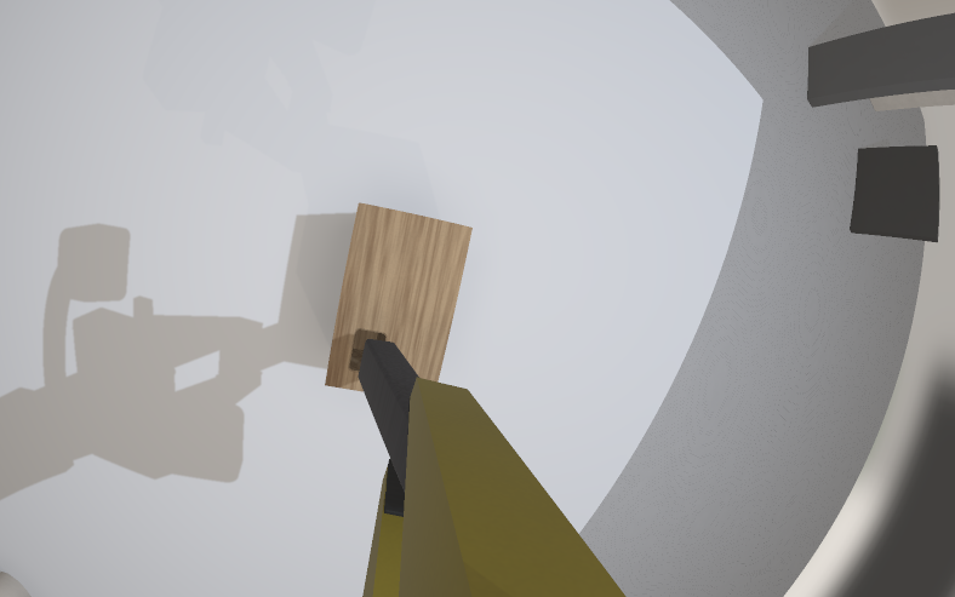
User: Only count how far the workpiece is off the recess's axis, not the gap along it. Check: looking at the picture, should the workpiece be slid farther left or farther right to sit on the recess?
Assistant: Farther left

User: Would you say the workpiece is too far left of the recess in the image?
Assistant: No

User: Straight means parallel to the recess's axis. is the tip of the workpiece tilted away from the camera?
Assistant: no

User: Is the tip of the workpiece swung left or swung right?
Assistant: It's swung left.

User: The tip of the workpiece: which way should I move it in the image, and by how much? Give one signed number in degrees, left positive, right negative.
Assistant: -7°

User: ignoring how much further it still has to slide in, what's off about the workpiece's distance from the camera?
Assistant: it's too far

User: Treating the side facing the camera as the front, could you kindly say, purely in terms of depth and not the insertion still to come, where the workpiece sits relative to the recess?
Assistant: Behind it

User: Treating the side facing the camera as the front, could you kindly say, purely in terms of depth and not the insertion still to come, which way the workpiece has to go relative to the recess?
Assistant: Toward the front
